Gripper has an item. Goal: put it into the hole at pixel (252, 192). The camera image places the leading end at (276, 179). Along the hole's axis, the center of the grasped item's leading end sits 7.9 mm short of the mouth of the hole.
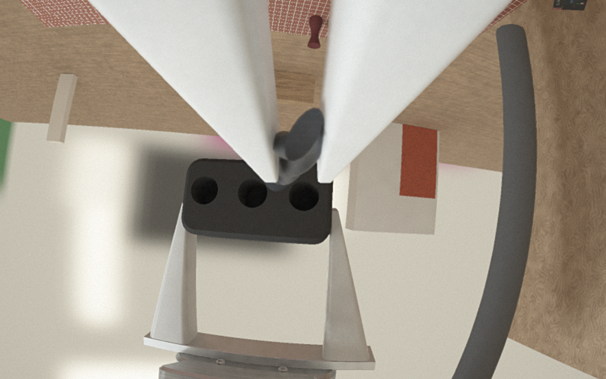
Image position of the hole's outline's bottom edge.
(252, 207)
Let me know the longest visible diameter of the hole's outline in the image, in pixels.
30 px
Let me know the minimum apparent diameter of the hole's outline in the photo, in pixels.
29 px
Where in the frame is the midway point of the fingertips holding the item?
(298, 154)
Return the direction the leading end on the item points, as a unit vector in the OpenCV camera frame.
[-0.11, 0.09, 0.99]
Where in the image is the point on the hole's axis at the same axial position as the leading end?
(249, 189)
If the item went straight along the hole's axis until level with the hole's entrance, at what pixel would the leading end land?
(278, 182)
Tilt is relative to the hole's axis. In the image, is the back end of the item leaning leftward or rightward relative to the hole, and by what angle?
Rightward, 10°
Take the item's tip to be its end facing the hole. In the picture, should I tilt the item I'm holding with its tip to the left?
No
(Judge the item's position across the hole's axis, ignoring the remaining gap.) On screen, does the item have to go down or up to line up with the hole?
Down
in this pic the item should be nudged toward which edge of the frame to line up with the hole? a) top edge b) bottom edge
b
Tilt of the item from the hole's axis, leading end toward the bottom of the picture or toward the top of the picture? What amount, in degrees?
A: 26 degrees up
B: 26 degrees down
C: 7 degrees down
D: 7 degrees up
D
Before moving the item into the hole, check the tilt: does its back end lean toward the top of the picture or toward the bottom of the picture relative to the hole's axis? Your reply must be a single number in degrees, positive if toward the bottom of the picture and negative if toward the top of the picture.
+7
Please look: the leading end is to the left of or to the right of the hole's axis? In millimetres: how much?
Right, 13 mm
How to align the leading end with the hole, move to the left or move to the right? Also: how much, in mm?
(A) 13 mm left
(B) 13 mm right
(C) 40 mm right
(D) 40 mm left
A
